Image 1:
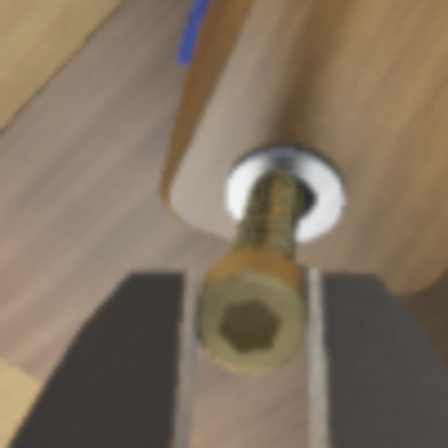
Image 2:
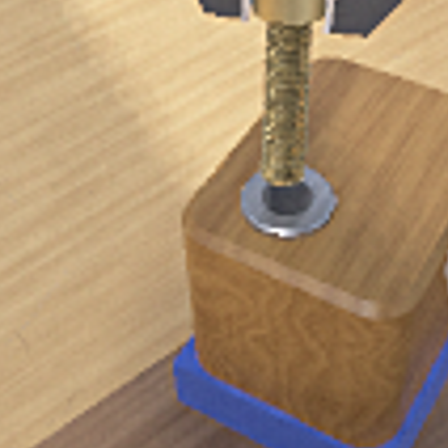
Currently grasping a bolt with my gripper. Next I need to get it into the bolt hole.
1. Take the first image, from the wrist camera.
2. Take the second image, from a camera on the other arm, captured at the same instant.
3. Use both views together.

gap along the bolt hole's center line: 2.4 mm
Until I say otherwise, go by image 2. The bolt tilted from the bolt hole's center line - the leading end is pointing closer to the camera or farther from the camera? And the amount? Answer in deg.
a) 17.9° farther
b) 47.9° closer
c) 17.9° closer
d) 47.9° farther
c
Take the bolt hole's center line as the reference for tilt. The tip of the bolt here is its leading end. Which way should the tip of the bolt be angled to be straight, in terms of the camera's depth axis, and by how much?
Away from the camera, 17.9°
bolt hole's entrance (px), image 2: (287, 196)
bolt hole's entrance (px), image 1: (285, 198)
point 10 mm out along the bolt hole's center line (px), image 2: (287, 157)
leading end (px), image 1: (275, 194)
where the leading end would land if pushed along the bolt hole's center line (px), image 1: (276, 183)
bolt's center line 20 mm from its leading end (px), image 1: (263, 256)
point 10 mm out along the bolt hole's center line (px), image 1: (279, 246)
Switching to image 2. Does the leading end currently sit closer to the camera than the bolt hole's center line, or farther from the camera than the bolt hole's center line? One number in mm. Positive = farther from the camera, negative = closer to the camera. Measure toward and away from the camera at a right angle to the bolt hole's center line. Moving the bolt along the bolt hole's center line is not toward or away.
+2.8
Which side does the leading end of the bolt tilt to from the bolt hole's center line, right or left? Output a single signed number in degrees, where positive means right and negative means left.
-2.2
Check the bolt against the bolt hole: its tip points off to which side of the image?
Left
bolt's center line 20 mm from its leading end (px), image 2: (287, 73)
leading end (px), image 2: (282, 176)
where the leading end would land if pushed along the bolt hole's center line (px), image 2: (282, 185)
